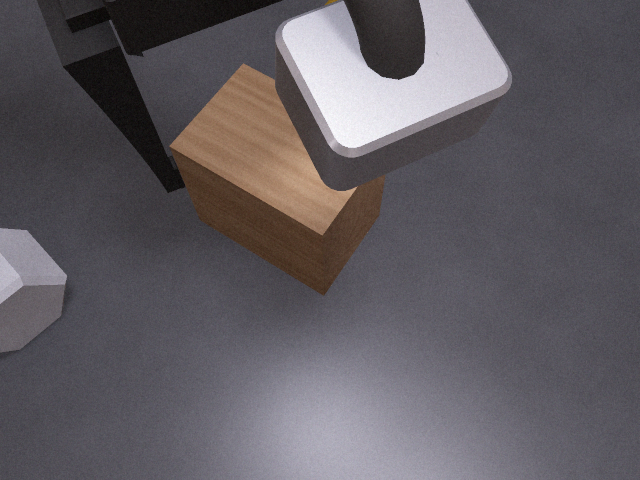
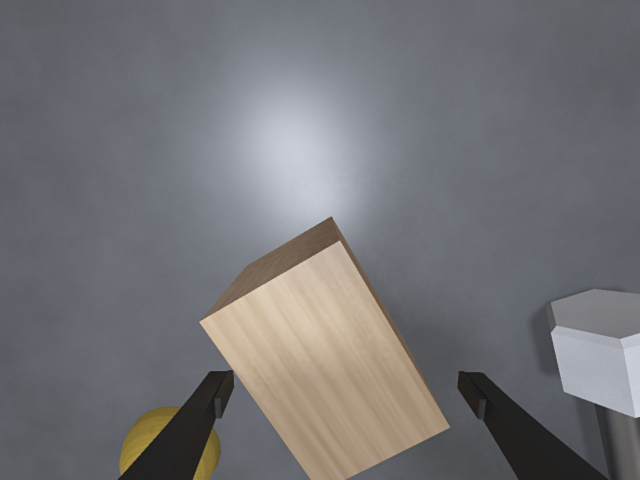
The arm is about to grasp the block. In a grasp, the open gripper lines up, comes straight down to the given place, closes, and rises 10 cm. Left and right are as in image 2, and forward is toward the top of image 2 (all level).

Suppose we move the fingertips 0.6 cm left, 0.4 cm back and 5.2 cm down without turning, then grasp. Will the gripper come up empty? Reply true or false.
false
